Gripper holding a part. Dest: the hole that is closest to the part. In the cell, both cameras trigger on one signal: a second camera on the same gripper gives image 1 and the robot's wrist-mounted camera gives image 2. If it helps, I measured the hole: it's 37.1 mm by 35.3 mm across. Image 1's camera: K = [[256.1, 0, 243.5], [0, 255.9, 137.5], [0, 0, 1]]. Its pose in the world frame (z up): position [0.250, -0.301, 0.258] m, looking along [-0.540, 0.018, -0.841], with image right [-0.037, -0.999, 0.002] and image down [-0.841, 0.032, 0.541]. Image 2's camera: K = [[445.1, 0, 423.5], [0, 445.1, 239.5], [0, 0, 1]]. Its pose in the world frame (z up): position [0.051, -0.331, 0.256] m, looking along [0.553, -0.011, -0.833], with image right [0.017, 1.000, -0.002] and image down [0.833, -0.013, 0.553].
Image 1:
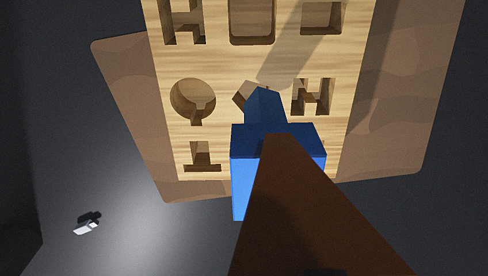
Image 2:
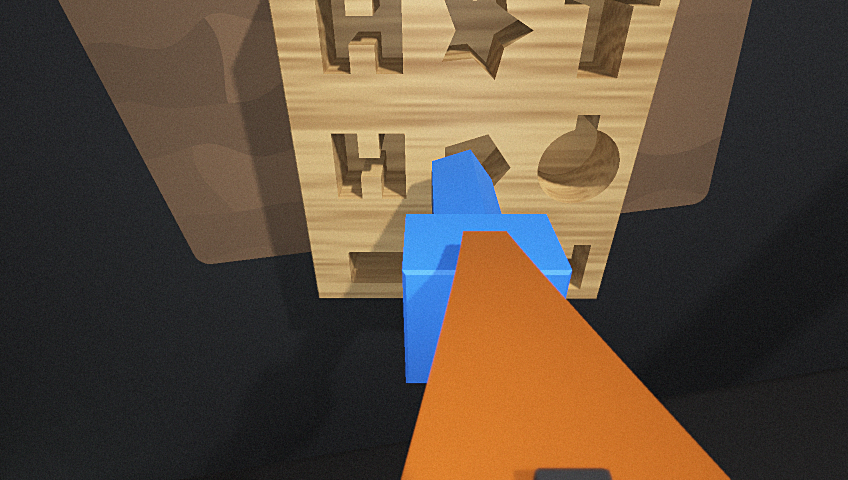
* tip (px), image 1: (263, 103)
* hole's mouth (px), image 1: (252, 98)
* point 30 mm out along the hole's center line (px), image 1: (253, 113)
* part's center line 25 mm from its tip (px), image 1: (265, 116)
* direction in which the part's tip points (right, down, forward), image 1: [0.00, -0.55, 0.84]
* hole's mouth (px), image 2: (474, 167)
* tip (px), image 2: (458, 179)
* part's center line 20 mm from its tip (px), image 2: (461, 197)
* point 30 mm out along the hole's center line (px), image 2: (479, 193)
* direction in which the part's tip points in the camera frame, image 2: [0.00, -0.55, 0.84]
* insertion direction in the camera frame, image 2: [0.00, -0.55, 0.83]
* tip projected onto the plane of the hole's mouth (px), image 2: (457, 169)
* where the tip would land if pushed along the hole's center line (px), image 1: (262, 97)
